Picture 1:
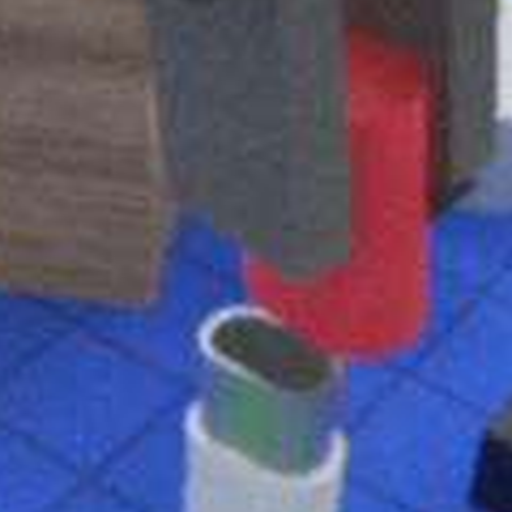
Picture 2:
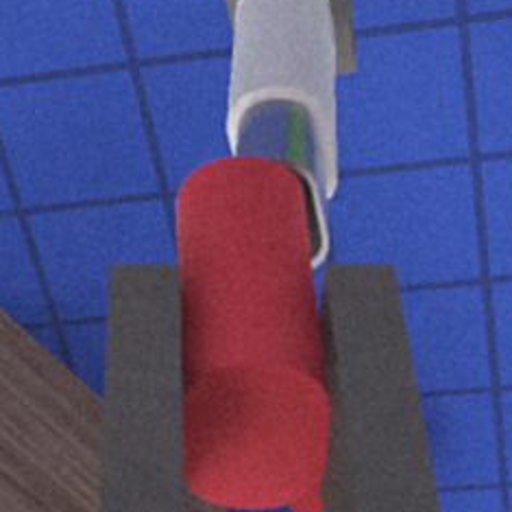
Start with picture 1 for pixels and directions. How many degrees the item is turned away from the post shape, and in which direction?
12° clockwise
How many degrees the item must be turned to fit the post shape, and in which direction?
12° counterclockwise
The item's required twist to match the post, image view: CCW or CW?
CCW
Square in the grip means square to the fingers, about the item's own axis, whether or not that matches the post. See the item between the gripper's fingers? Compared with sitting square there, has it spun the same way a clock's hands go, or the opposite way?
It has spun the opposite way to a clock's hands, by 2°.
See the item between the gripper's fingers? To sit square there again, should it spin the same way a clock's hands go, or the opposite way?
It should spin the same way as a clock's hands, by 2°.
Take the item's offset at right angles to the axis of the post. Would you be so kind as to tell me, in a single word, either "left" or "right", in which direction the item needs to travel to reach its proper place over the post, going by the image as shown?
left
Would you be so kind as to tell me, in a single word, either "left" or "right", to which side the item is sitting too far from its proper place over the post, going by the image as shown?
right
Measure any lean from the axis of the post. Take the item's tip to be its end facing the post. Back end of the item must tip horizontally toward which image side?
Right
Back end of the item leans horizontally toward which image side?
Left
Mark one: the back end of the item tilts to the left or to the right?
left
